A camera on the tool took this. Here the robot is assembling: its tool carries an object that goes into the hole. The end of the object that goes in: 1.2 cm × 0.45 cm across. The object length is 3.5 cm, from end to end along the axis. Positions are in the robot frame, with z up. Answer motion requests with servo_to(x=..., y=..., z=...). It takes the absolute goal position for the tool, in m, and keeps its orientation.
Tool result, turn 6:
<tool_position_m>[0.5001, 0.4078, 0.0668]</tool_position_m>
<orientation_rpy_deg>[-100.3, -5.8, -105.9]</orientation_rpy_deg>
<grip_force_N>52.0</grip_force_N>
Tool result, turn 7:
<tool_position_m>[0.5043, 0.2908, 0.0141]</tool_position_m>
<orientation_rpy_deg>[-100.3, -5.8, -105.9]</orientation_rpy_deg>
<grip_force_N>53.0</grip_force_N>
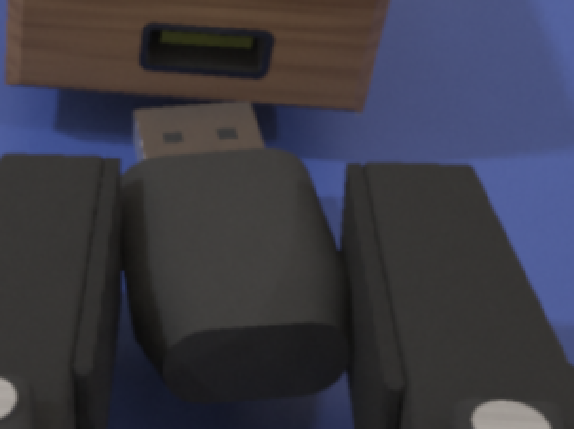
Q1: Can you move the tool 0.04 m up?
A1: servo_to(x=0.5043, y=0.2908, z=0.0541)
